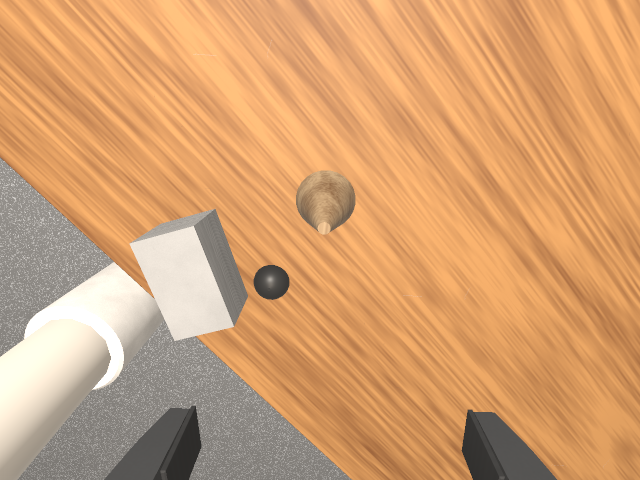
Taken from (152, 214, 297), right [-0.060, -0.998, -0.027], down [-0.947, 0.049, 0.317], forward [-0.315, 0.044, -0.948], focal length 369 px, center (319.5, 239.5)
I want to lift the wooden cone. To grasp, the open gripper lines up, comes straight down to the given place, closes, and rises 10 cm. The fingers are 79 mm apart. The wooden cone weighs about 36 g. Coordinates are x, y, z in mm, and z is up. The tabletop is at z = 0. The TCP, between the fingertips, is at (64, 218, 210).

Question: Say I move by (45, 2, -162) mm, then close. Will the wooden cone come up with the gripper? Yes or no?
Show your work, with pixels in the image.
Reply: Open fingertips: (265, 184) and (382, 183)
Their height above the table: 48 mm
Way in: clear.
Between the pads: nothing. They close 2 mm to the side of it.
Answer: No

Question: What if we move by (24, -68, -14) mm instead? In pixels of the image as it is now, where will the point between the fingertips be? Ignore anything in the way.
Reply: (550, 323)

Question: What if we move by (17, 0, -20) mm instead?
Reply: (328, 340)

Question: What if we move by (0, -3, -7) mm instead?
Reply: (340, 409)

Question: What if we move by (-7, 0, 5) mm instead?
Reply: (331, 460)
